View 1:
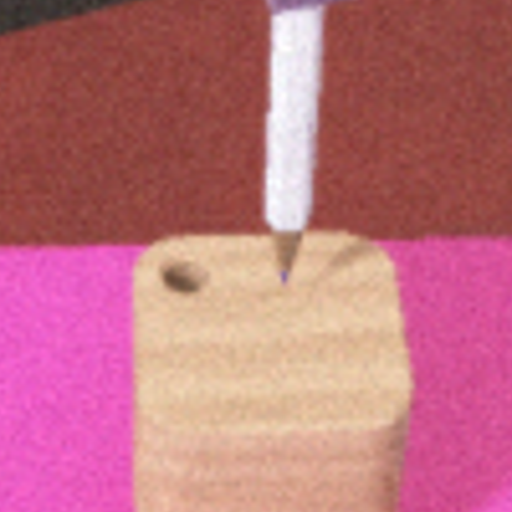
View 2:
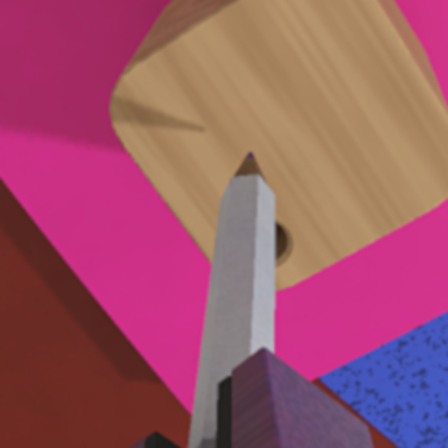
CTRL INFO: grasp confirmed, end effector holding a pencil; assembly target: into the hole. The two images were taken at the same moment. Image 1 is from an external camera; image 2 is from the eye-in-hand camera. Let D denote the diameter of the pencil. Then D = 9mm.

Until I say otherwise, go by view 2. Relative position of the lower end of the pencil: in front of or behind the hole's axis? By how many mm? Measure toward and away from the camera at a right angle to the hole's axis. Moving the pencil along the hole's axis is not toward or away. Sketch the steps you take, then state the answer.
View 2: leading end at [250, 153], hole at [263, 243]
View 1: leading end at [284, 283], hole at [186, 273]
Let g be the gap along the axis, d the offset away from view 2's camera, and s the offset to the right in view 2
s ≈ -4.7 mm
In view 2 it looks -15.9 mm out along the axis: 0.46 g + 0.89 d + 0.02 s = -15.9
In view 1 it looks -1.5 mm out along the axis: 0.71 g + 0.42 d - 0.57 s = -1.5
Solving: g = 6.7 mm, d = -21.2 mm
So: 21.2 mm in front
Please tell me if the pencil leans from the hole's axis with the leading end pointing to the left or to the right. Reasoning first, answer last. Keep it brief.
Leading end at [250, 153]
50 mm back along its center line: [241, 291]
If it were straight, that would be at [226, 292]
The difference has a component of 13.9 px to the right
At about 7.48 px/mm, that's 13.9 / 7.48 = 1.9 mm
Its rear end leans asin(1.9 / 50) = 2° that way, so its leading end points to the left
So: left
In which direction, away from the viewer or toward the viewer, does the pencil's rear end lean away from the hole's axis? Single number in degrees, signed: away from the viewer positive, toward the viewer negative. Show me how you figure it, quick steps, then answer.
If it were straight, the pencil would be seen about 22° from end-on
It's seen about 22° from end-on
Its rear end leans 22 - 22 = 0°
So: 0
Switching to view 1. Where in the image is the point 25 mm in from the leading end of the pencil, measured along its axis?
[289, 196]
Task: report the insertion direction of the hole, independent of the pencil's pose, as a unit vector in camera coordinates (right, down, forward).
[0.02, 0.67, 0.74]
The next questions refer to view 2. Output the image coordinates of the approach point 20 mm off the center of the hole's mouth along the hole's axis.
[257, 294]
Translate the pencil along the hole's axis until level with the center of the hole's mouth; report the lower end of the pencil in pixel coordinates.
[252, 140]
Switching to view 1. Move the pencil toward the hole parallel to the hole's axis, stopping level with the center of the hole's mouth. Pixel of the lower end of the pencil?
[282, 306]
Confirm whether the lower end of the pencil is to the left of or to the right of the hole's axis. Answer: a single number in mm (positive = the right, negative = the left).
20.2
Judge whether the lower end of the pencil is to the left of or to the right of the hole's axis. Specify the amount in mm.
20.2 mm right
